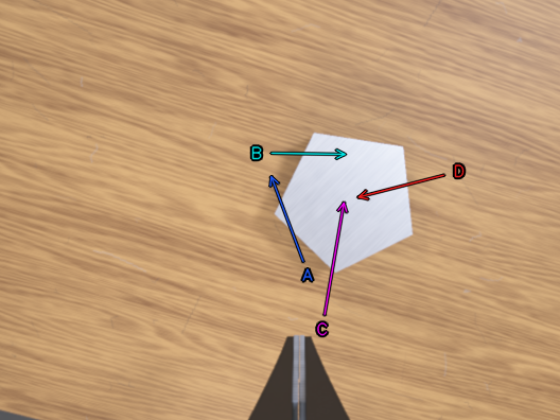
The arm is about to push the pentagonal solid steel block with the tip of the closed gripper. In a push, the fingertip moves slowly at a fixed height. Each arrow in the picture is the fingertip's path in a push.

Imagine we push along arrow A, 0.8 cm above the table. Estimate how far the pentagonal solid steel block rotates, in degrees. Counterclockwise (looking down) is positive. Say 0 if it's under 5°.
-21
